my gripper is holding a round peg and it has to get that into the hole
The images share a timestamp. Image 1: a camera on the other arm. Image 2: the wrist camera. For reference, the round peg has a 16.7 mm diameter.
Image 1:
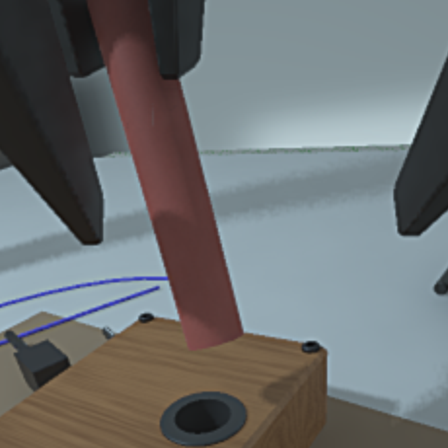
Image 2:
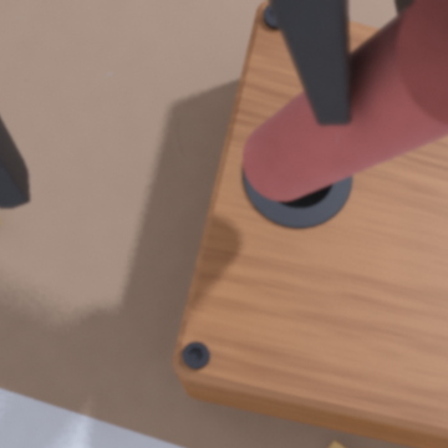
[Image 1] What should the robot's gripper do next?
Tilt the round peg's rear end 7° to the right and 20° nearer to the camera, pivoting on its tip. Shift the round peg 7.5 mm to the left and 4.4 mm nearer to the camera. Then push it straight in.
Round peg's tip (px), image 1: [216, 341]
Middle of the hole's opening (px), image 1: [202, 415]
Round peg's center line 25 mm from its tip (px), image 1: [191, 251]
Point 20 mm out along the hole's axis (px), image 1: [192, 359]
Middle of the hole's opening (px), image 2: [298, 173]
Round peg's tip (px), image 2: [280, 161]
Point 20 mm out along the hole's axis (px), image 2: [302, 135]
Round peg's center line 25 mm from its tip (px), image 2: [315, 140]
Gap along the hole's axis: 22.1 mm
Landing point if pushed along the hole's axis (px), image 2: [278, 201]
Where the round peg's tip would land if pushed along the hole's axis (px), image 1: [225, 403]
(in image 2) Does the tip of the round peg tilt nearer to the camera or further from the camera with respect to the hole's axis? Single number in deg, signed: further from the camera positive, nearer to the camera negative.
14
